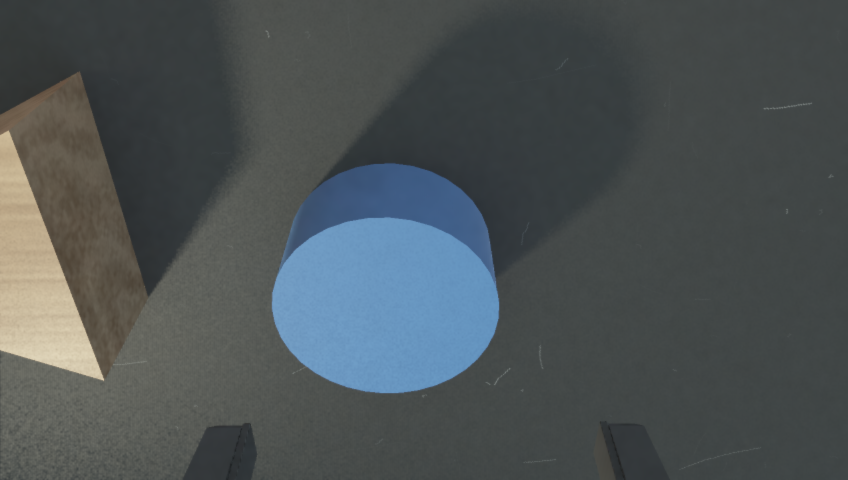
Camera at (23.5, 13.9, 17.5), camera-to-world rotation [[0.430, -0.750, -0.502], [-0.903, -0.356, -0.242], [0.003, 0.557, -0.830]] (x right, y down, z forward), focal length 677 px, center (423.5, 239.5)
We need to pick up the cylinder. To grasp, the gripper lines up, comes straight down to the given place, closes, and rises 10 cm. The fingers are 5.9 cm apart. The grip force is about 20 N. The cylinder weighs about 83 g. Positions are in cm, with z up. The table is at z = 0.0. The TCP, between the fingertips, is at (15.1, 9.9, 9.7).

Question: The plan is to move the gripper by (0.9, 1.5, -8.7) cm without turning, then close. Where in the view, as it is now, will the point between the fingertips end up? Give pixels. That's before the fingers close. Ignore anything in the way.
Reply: (387, 140)

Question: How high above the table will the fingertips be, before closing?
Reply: 1.0 cm

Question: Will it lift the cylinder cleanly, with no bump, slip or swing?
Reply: No

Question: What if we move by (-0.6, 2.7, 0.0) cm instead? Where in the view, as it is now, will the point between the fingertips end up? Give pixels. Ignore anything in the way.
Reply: (264, 412)

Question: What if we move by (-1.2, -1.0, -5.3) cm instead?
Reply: (440, 311)
